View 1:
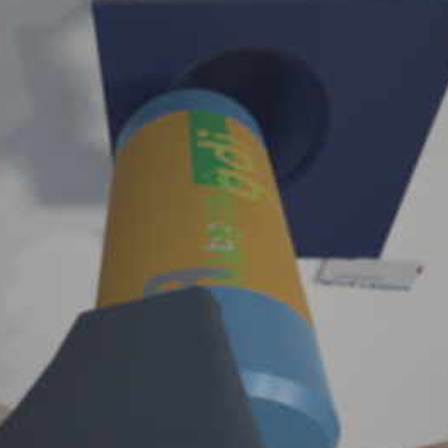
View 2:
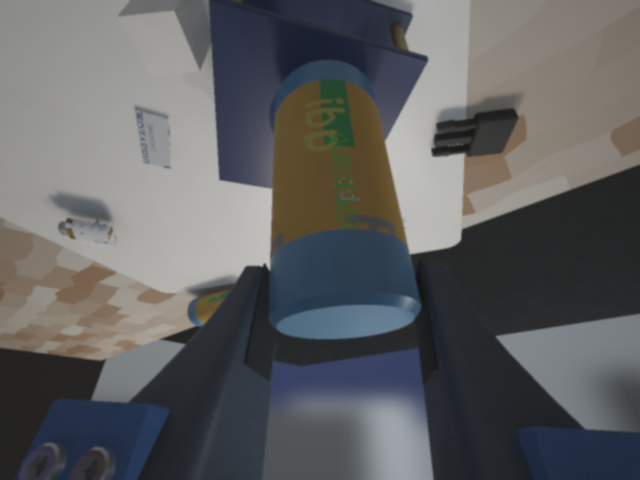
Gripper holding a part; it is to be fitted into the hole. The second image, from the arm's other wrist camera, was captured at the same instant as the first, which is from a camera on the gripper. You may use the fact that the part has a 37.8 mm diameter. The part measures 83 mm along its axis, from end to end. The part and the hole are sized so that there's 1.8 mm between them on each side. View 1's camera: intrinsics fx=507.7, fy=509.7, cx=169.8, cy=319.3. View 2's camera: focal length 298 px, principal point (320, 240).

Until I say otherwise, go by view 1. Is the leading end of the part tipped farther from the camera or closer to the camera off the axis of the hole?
Farther
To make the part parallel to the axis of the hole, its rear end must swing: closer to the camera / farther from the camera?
Farther
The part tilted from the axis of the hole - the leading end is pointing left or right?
Left
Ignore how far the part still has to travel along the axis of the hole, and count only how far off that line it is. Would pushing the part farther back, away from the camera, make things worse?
Yes
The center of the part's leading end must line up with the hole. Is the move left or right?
Right
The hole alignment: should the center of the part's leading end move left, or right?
Right
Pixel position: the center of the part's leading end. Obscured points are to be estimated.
(189, 161)
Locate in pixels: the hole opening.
(240, 134)
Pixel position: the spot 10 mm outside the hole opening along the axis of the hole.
(242, 157)
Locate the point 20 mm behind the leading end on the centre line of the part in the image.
(192, 206)
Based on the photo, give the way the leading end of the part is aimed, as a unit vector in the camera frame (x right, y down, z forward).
[-0.01, -0.73, 0.68]
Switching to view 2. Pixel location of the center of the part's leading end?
(324, 106)
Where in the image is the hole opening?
(321, 122)
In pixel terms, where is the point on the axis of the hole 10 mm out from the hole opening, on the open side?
(321, 137)
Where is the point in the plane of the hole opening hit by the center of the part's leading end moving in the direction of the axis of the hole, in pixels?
(324, 93)
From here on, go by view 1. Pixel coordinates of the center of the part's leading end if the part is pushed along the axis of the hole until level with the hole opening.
(189, 142)
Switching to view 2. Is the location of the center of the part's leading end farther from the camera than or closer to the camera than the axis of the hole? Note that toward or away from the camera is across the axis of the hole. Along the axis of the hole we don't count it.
Closer
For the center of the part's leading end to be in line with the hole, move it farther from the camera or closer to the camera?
Farther
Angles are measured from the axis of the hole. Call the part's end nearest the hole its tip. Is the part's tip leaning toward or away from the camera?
It's leaning toward the camera.
